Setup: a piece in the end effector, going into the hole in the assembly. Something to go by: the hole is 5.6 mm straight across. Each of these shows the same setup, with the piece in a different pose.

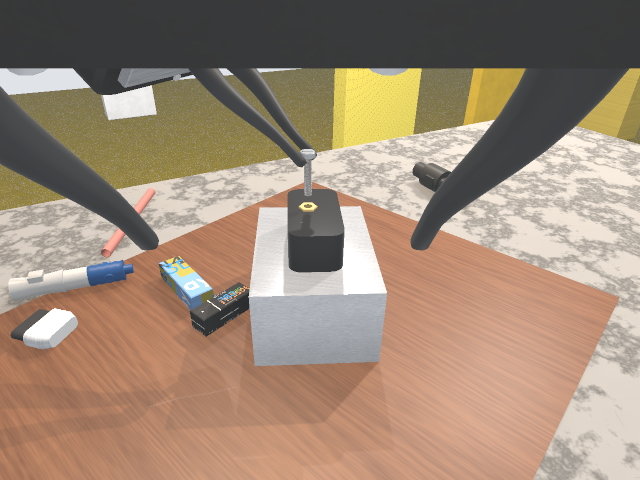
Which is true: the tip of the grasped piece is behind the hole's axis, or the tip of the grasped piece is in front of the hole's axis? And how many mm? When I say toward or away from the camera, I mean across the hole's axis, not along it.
behind, 0.1 mm
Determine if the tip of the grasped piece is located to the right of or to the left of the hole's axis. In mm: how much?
0.0 mm
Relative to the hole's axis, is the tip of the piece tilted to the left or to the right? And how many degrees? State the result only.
right, 1°
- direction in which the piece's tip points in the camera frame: [0.00, 0.85, 0.52]
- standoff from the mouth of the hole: 8.1 mm

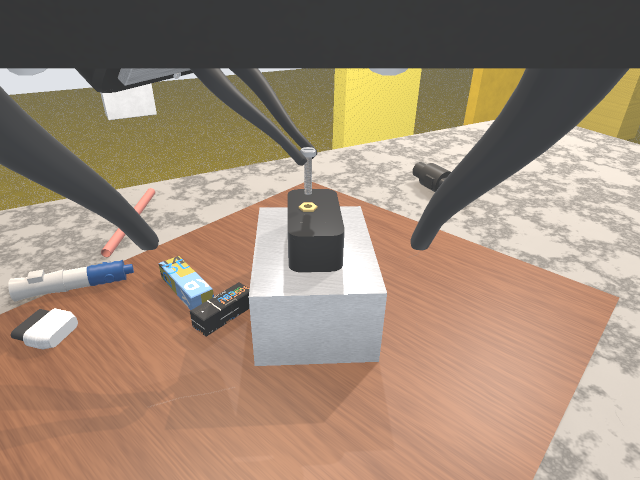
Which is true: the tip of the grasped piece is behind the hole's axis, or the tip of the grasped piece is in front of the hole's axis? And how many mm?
0.0 mm
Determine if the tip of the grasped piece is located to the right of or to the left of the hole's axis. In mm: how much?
0.0 mm
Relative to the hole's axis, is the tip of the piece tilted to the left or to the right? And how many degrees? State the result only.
0°
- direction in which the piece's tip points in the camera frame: [-0.01, 0.85, 0.52]
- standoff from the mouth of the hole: 9.1 mm

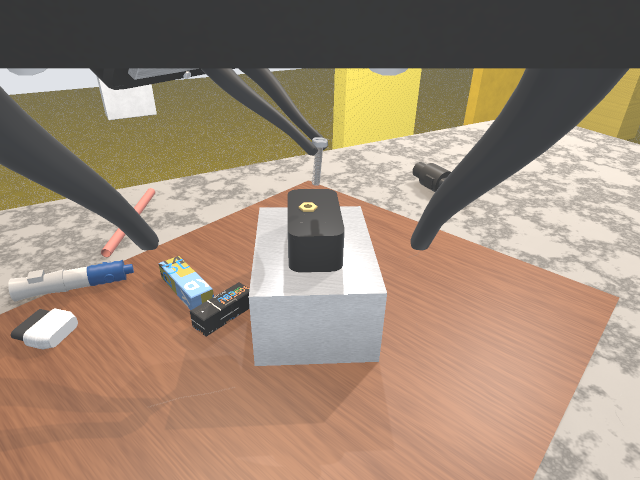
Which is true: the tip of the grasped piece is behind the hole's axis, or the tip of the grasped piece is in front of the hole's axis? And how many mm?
behind, 0.3 mm
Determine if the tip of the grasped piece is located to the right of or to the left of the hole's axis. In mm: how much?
right, 4.9 mm
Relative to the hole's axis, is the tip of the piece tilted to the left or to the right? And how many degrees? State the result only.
left, 4°
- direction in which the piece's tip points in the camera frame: [-0.09, 0.85, 0.52]
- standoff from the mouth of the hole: 15.3 mm

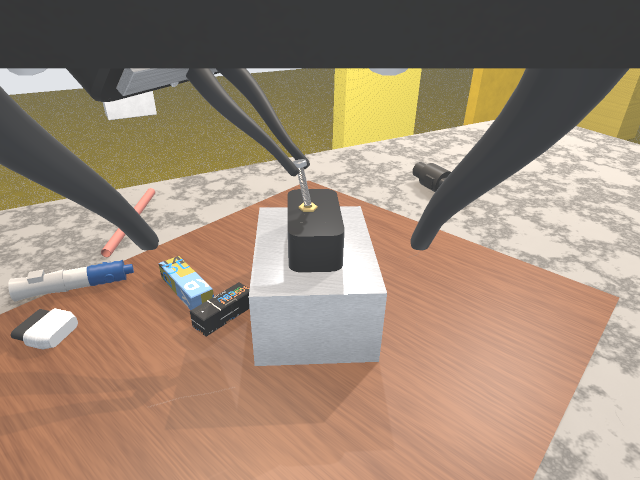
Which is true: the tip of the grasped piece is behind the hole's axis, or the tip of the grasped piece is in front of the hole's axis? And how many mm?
behind, 0.1 mm
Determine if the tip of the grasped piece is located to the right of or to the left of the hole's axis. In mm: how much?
left, 0.1 mm
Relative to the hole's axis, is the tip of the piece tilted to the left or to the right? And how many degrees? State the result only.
right, 12°
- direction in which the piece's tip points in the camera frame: [0.19, 0.90, 0.39]
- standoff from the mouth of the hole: 1.0 mm
